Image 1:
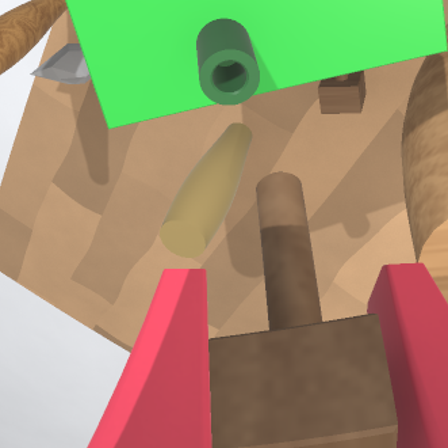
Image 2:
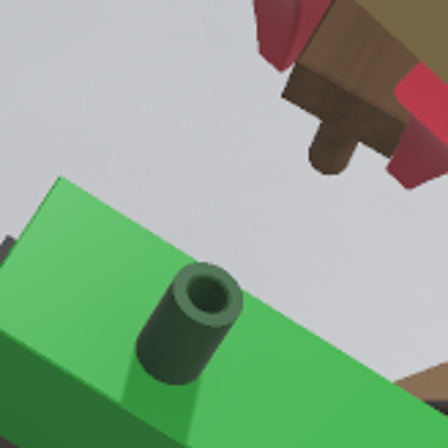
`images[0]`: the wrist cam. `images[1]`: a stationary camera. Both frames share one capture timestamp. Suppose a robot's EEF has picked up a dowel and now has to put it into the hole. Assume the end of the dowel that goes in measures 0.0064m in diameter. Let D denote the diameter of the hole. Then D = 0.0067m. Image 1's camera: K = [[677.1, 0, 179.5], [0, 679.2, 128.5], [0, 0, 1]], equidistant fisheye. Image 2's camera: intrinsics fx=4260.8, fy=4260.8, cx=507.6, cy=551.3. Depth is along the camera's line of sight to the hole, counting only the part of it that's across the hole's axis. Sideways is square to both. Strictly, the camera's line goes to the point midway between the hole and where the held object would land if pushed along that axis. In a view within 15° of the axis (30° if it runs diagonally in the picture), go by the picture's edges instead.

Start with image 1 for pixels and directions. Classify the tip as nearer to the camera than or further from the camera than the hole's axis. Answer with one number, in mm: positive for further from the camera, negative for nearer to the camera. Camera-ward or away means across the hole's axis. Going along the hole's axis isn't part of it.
-1
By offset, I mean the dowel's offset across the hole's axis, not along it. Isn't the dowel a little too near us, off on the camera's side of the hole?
Yes
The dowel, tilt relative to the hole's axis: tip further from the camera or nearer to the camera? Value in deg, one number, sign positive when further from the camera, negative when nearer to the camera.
-15
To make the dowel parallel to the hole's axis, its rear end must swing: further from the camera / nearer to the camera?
nearer
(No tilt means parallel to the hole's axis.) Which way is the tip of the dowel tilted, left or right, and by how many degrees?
Right, 4 degrees
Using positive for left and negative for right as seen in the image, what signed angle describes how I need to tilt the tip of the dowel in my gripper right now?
4°
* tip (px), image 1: (278, 183)
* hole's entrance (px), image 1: (229, 77)
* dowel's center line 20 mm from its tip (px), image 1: (293, 308)
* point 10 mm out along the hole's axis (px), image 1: (233, 100)
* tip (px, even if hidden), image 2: (327, 158)
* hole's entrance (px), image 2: (208, 294)
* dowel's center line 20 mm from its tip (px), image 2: (353, 102)
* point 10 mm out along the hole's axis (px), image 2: (230, 260)
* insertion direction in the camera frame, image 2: [-0.39, 0.48, 0.79]
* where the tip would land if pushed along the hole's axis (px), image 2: (233, 302)
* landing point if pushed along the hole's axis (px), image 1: (248, 67)
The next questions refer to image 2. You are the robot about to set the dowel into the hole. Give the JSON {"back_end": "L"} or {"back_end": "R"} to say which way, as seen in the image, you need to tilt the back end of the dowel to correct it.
{"back_end": "R"}
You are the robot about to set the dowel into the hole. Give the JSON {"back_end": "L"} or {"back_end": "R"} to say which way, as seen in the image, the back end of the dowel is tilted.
{"back_end": "L"}
